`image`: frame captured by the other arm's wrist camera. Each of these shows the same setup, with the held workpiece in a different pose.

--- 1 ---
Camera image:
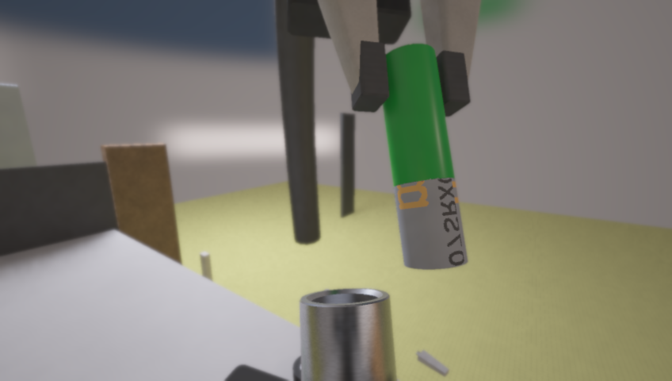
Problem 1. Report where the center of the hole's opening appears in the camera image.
[344, 295]
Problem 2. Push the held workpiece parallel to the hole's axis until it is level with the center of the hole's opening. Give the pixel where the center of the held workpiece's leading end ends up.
[438, 290]

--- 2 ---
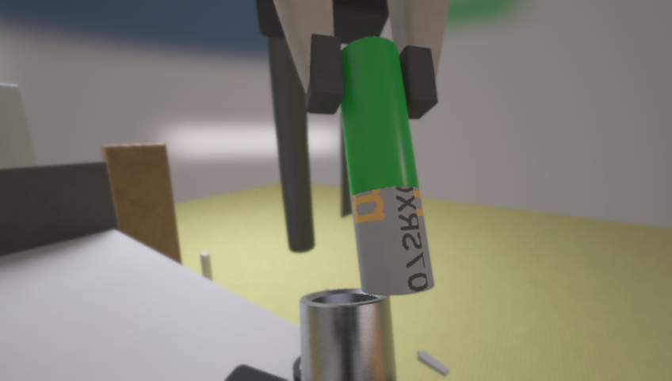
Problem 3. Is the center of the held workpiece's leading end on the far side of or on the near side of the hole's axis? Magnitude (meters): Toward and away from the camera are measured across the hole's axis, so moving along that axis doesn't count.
Near side, 0.0106 m
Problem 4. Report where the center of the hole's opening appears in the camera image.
[344, 295]
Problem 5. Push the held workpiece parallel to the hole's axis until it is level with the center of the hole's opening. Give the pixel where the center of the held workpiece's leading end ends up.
[398, 301]

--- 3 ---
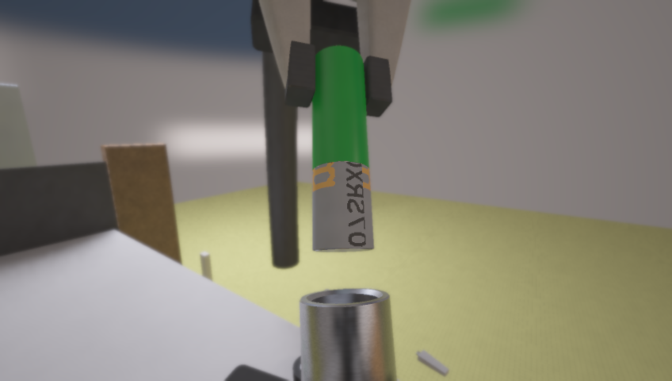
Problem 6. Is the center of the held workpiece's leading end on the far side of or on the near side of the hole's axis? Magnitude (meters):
Near side, 0.0025 m
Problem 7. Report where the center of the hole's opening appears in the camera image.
[344, 295]
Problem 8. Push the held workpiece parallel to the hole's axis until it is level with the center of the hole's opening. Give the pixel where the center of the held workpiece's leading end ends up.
[345, 296]

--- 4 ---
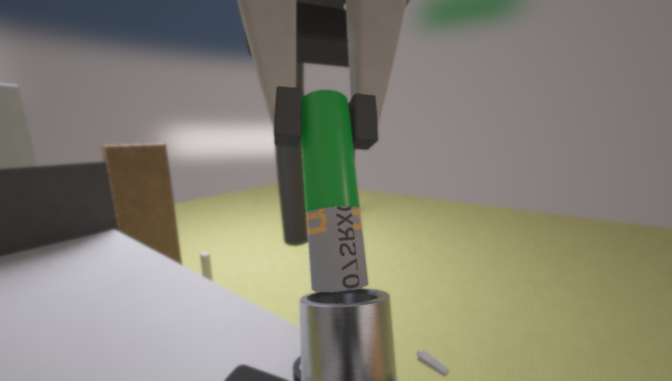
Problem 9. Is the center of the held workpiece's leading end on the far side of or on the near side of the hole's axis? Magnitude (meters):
Far side, 0.0061 m
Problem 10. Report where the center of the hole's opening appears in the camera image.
[344, 295]
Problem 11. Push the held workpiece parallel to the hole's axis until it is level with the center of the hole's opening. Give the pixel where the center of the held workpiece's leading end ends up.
[340, 291]

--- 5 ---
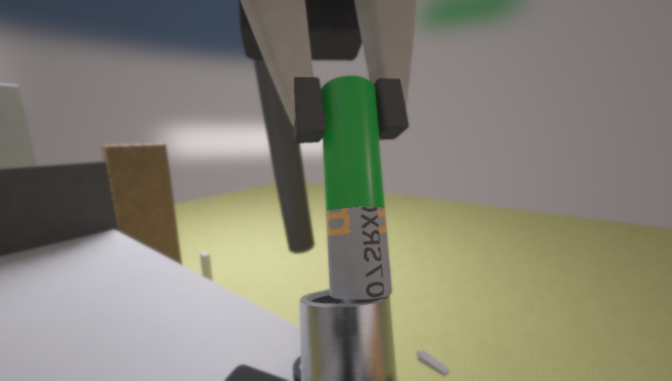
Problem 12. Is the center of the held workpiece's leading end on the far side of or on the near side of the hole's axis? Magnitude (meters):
Near side, 0.0005 m
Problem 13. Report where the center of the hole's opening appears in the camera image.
[344, 295]
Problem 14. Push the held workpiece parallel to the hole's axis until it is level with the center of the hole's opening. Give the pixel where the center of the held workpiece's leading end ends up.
[360, 294]

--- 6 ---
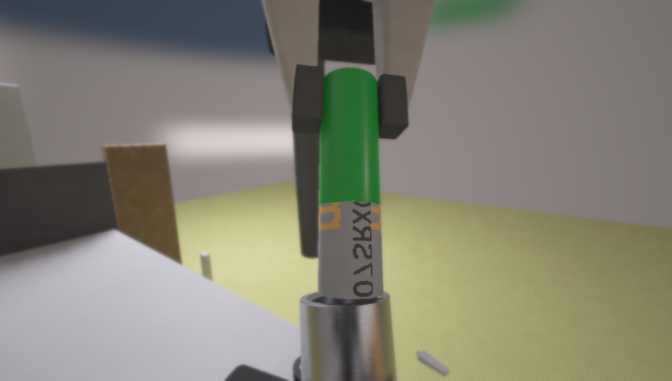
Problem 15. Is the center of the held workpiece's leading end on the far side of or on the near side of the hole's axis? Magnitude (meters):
Near side, 0.0049 m
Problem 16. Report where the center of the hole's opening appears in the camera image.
[344, 295]
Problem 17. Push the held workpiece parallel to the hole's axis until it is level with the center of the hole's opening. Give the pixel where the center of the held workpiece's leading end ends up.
[350, 298]
